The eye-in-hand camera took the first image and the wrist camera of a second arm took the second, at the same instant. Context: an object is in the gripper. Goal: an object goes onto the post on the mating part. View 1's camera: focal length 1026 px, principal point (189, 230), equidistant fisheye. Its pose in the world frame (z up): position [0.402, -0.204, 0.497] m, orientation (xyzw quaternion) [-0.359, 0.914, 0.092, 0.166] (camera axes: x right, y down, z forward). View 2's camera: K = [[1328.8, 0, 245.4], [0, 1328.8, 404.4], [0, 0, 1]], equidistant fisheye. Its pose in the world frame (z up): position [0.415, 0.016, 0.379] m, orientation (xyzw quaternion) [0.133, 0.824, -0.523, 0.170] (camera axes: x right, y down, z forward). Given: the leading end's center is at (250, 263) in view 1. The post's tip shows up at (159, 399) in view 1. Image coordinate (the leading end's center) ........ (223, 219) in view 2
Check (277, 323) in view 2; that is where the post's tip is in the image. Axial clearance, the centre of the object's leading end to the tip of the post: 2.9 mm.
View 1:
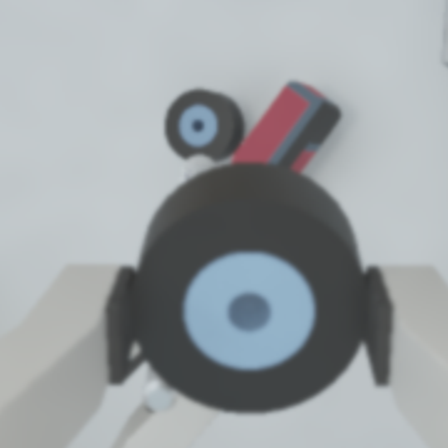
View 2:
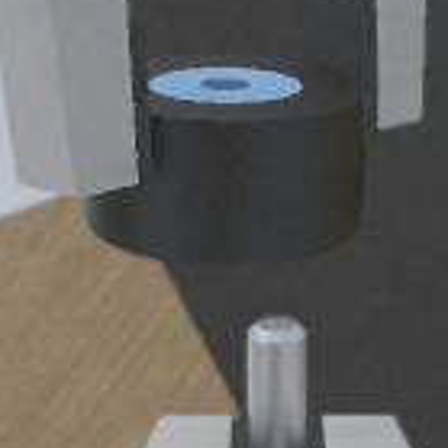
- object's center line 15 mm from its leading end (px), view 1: (249, 301)
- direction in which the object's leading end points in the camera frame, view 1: [0.06, -0.37, 0.93]
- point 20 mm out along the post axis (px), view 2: (276, 151)
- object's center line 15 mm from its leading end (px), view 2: (224, 111)
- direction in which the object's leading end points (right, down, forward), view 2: [-0.02, 0.89, 0.45]
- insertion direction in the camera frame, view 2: [0.01, 0.91, 0.42]
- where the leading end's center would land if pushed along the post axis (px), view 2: (223, 239)
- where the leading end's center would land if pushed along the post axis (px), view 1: (250, 257)
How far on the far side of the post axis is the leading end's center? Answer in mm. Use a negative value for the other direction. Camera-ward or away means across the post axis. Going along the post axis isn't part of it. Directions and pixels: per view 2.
32.0
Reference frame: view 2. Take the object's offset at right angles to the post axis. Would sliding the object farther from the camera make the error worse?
Yes
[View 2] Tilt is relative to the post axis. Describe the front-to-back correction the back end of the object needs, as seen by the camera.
Leaning away from the camera
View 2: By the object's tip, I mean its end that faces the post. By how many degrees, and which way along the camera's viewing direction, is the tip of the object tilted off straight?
2° away from the camera
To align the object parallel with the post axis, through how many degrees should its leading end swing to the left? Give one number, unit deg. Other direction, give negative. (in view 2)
-2
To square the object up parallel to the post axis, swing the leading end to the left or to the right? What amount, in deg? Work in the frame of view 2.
right, 2 deg
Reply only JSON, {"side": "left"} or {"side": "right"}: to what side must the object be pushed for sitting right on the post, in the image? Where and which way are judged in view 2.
{"side": "right"}
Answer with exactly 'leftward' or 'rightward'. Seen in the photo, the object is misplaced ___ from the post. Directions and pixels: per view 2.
leftward
